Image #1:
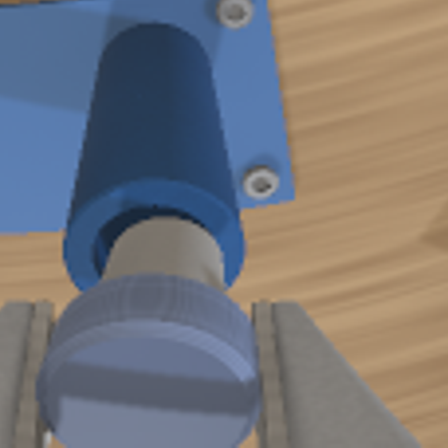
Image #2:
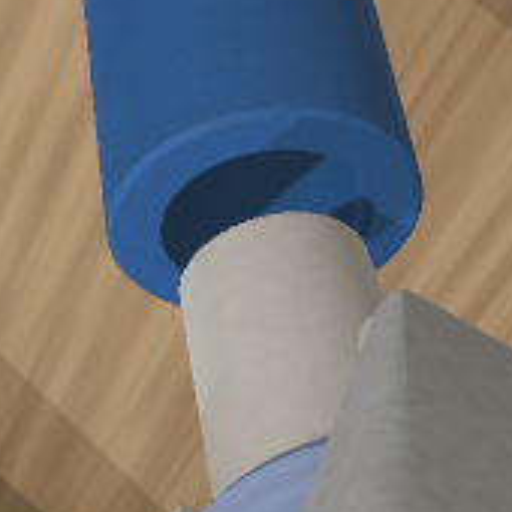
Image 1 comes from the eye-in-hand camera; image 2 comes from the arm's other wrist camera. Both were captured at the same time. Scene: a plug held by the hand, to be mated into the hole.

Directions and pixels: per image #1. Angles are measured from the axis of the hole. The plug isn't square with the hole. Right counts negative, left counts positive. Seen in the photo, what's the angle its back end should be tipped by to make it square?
-4°
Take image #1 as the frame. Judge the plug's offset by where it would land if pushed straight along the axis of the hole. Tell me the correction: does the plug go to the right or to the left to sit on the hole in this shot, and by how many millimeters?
To the left, 1.2 millimeters
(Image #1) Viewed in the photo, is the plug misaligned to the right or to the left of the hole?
Right
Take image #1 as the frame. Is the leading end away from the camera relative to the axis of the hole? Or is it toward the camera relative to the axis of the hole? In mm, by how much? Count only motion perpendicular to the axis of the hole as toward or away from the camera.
toward, 0.7 mm
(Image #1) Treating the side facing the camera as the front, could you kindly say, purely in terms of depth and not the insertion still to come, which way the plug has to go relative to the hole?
Toward the back
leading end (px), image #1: [166, 262]
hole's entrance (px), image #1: [154, 254]
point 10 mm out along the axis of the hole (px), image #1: [153, 303]
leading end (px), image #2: [275, 278]
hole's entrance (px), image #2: [269, 222]
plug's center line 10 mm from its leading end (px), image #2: [313, 416]
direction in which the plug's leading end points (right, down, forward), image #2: [-0.29, -0.71, 0.64]
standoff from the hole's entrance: 3.0 mm
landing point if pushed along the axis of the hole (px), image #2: [267, 238]
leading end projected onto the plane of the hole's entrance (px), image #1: [166, 249]
